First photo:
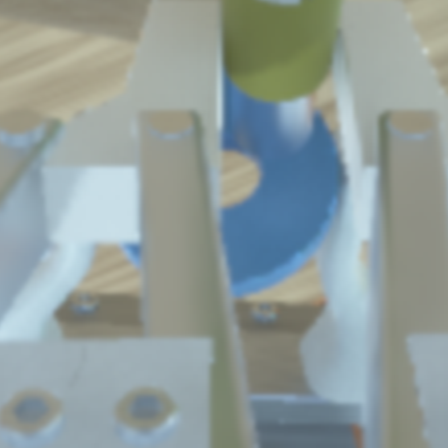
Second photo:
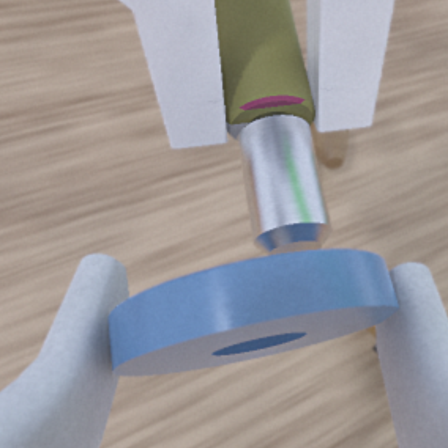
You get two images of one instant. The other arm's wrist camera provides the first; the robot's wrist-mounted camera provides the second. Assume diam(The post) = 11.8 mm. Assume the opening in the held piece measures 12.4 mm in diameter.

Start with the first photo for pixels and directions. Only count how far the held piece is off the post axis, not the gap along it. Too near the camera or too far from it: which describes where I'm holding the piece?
Too near the camera.
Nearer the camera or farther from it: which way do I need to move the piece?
Farther from it.
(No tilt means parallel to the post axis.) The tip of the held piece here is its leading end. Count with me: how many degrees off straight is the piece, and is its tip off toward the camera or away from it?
2 degrees, toward the camera.
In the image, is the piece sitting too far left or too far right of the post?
Left
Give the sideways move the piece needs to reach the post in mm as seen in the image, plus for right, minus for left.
+7.5 mm
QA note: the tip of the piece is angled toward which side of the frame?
Left
